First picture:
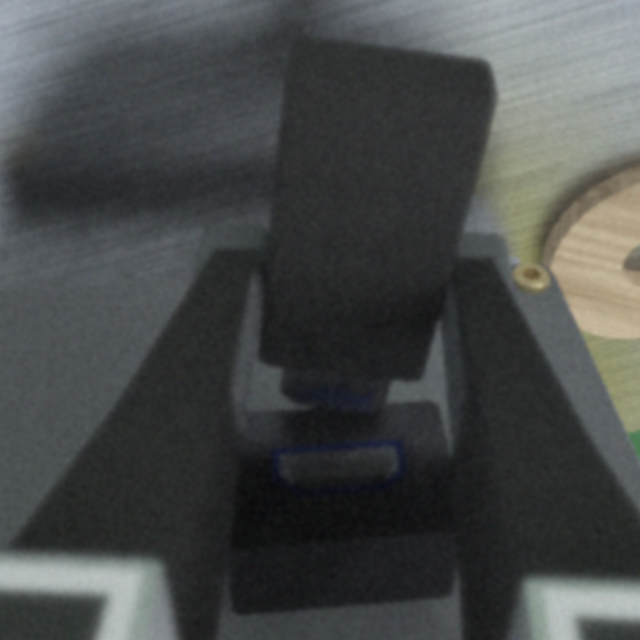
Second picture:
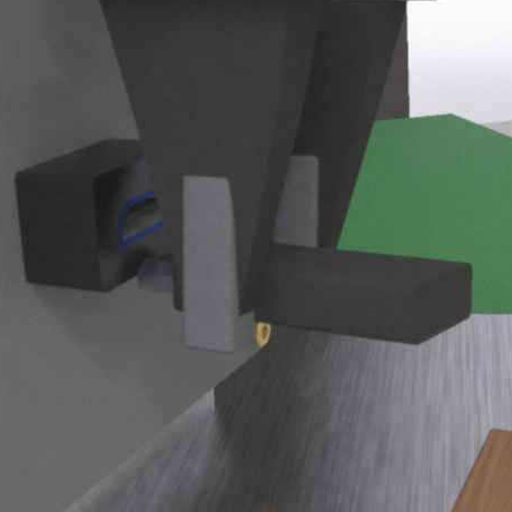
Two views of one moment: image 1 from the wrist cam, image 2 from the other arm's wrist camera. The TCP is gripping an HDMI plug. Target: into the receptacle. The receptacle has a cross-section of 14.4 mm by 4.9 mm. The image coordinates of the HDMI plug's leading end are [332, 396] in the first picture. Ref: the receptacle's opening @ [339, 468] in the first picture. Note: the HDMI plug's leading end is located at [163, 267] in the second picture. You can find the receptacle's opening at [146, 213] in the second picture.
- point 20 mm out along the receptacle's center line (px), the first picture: [343, 356]
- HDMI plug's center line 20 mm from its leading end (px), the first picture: [352, 285]
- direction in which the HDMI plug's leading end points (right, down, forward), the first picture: [-0.12, 0.82, 0.57]
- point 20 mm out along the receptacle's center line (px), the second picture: [256, 223]
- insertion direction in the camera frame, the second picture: [-0.89, -0.06, 0.46]
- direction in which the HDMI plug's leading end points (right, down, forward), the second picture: [-0.84, -0.06, 0.55]
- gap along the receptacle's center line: 2 mm
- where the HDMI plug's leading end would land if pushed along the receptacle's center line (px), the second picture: [150, 266]
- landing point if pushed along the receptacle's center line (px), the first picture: [332, 408]

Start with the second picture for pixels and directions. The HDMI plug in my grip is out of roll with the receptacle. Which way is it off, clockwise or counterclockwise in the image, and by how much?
Clockwise, by 7°.

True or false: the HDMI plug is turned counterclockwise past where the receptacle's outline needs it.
False

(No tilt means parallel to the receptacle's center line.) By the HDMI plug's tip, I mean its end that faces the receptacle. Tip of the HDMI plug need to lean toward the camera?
Yes

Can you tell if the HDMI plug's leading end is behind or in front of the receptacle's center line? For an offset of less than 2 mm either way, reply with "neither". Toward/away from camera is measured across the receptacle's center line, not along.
behind

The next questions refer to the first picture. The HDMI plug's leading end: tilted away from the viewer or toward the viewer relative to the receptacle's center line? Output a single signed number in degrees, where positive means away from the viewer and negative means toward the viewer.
1

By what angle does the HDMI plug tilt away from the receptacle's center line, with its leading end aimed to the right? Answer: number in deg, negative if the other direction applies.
-6

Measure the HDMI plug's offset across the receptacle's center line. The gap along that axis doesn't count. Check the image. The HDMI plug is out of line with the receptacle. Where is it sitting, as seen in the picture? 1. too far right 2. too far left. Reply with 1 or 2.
2
